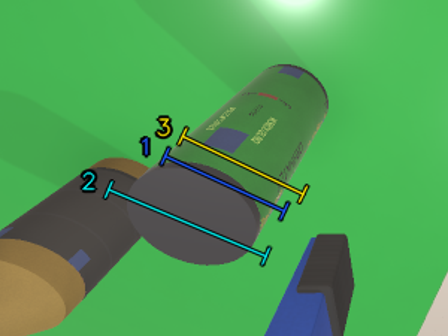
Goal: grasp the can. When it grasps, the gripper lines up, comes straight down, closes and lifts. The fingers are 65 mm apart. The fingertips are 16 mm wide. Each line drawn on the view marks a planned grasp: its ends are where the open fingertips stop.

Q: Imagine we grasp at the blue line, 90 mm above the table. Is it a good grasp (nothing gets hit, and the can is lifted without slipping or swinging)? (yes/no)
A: yes
